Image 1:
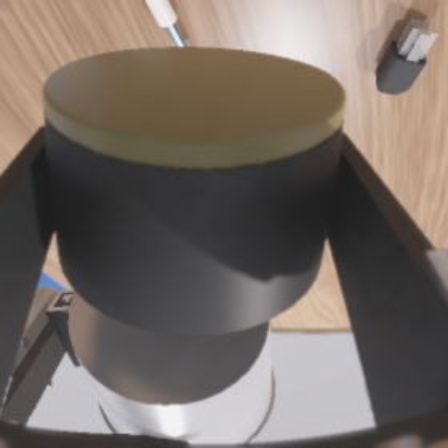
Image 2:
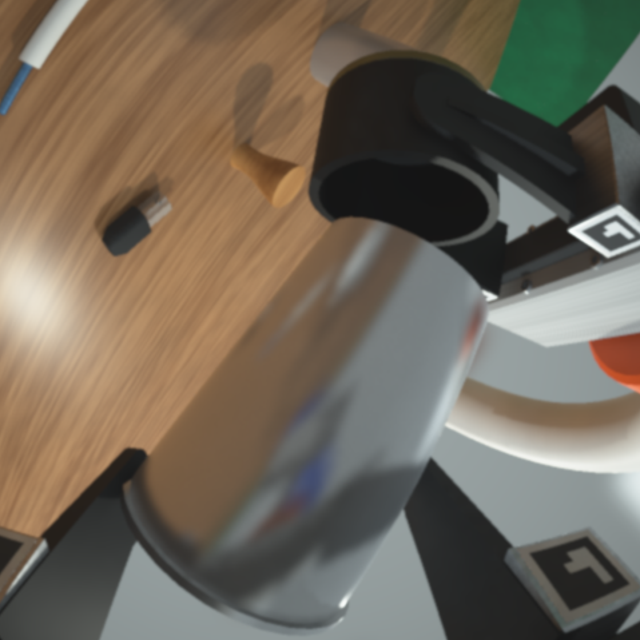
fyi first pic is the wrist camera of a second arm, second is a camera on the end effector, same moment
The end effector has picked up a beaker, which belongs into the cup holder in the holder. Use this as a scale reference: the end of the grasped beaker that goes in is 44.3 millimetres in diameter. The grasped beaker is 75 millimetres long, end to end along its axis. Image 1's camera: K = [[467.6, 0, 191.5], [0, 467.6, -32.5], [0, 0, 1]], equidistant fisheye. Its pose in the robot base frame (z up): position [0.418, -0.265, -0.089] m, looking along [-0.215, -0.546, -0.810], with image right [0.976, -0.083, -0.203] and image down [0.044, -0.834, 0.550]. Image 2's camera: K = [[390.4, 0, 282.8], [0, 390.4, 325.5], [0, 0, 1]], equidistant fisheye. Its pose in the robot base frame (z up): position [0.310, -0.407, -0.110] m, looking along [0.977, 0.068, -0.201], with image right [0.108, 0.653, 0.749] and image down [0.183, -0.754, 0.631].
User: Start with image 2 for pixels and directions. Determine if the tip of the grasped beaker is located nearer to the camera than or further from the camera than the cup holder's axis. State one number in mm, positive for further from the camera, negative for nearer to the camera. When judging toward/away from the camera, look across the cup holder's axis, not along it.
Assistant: -4.0
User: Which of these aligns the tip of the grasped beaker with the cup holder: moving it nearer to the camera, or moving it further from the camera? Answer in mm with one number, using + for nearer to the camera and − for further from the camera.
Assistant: -4.0
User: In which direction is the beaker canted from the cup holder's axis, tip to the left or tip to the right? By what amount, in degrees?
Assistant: 22° right
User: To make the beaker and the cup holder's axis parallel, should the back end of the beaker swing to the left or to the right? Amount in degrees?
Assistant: 22° right
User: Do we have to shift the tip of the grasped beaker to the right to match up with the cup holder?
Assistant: no
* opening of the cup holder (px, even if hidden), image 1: (190, 242)
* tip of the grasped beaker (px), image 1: (167, 314)
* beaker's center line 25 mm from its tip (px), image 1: (175, 347)
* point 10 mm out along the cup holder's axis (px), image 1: (189, 278)
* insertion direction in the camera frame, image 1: [0.02, -1.00, -0.06]
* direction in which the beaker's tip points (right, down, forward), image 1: [-0.04, -0.91, -0.42]
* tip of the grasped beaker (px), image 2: (405, 278)
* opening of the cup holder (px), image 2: (403, 207)
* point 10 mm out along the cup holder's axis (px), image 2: (400, 241)
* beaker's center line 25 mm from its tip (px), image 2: (353, 367)
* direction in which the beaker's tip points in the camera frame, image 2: [0.54, -0.84, 0.11]
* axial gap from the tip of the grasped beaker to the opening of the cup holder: 21.2 mm
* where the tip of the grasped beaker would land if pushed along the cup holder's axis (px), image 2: (412, 201)
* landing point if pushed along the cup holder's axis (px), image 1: (167, 243)
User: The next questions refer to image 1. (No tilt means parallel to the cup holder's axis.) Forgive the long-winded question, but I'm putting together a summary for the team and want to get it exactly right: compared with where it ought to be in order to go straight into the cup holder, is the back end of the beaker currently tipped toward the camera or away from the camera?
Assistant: Away
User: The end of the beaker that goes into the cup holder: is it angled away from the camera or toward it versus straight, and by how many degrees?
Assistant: Toward the camera, 22°
